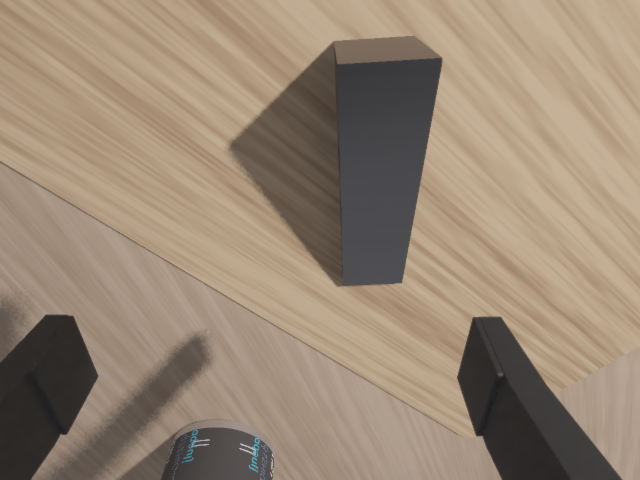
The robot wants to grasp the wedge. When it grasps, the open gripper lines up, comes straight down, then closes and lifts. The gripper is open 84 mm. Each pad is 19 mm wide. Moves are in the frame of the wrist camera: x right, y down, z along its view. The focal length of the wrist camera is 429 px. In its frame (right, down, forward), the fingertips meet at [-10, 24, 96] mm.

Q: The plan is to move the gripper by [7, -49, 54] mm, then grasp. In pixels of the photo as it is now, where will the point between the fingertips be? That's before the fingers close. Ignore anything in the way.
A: [311, 168]

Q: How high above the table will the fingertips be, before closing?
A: 20 mm

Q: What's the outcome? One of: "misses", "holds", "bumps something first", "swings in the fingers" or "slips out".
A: holds

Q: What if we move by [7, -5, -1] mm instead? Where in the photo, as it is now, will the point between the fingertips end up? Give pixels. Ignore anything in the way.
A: [308, 324]

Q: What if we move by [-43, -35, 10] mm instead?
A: [103, 197]

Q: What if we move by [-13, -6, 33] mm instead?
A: [244, 300]

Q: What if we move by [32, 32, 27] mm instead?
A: [395, 435]

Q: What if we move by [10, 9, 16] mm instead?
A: [319, 367]
